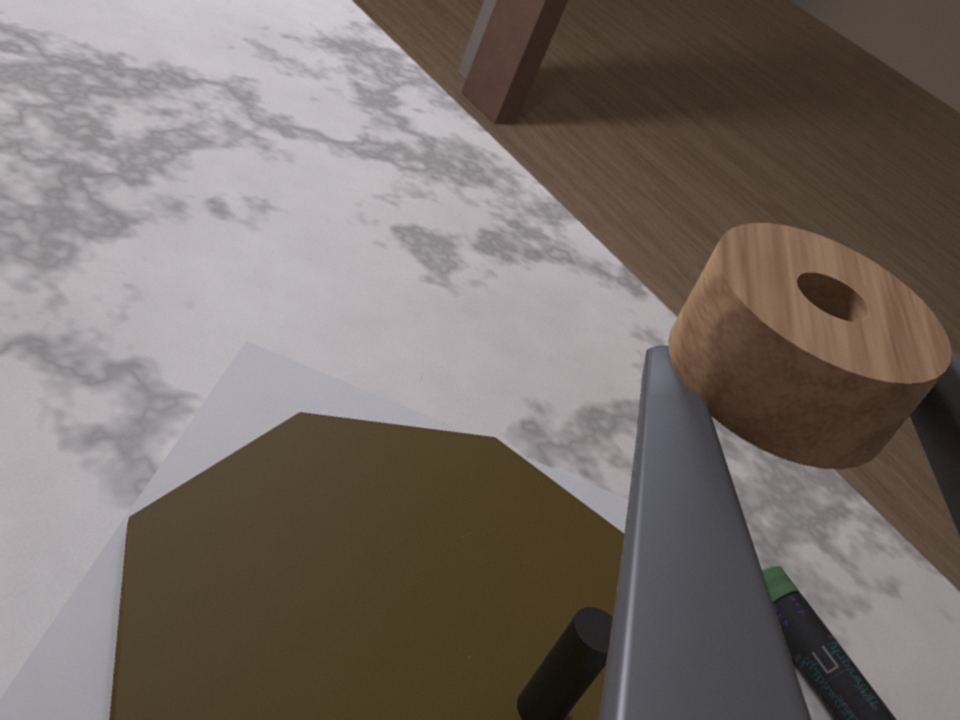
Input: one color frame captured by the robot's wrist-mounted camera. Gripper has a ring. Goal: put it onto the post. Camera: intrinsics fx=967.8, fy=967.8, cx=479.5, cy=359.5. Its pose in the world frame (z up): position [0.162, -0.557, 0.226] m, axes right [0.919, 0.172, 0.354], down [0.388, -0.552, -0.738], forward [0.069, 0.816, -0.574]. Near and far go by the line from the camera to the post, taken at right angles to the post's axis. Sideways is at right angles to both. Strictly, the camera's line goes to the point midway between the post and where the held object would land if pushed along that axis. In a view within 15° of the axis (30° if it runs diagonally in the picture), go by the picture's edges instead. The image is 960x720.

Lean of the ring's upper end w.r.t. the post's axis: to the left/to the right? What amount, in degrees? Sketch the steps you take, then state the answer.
Lower end at (775, 382)
10 mm back along its center line: (807, 335)
If it were straight, that would be at (810, 335)
The difference has a component of 2.5 px to the left
At about 6.79 px/mm, that's 2.5 / 6.79 = 0.4 mm
Its upper end leans asin(0.4 / 10) = 2° that way, so its lower end points to the right
Answer: left, 2°

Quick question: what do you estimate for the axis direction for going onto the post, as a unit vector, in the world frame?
[0.00, 0.00, -1.00]

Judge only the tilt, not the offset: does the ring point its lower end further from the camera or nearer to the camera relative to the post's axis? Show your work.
Lower end at (775, 382)
10 mm back along its center line: (807, 335)
If it were straight, that would be at (810, 335)
The difference has a component of 1.7 px nearer to the camera
At about 2.76 px/mm, that's 1.7 / 2.76 = 0.6 mm
Its upper end leans asin(0.6 / 10) = 3° that way, so its lower end points further from the camera
Answer: further

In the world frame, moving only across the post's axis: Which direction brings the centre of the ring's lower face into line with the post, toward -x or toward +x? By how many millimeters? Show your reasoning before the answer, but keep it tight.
Move to the right ≈ 0.4 mm, along [0.92, -0.39, 0.00]
Move further from the camera ≈ 0.8 mm, along [0.39, 0.92, 0.00]
x: 0.4 × 0.92 + 0.8 × 0.39 = 0.7 mm
Answer: +x, 0.7 mm

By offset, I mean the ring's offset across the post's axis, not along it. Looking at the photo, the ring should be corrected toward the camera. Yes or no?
No

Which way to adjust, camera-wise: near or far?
Far.
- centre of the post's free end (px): (598, 629)
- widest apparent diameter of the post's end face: 55 px
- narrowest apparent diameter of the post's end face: 38 px
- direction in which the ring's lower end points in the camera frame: [-0.29, 0.73, 0.61]
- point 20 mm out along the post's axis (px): (643, 567)
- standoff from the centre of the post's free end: 67.8 mm
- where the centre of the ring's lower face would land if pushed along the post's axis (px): (595, 630)
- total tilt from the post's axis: 4°
